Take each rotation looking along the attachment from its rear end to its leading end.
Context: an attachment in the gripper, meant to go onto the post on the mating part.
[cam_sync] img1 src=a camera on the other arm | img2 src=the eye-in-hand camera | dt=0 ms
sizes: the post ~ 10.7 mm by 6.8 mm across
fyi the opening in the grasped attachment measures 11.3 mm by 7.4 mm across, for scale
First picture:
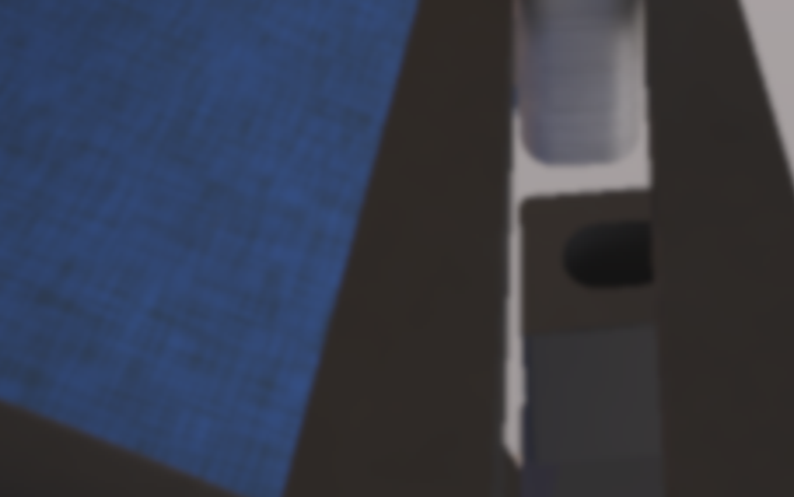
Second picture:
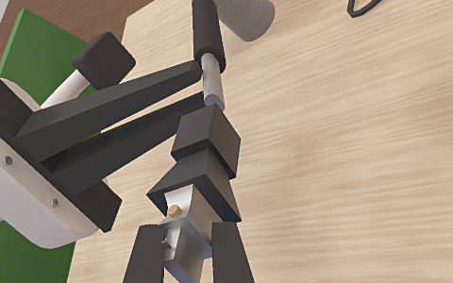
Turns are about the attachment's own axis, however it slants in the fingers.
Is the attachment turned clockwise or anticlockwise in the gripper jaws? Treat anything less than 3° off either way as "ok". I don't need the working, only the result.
anticlockwise
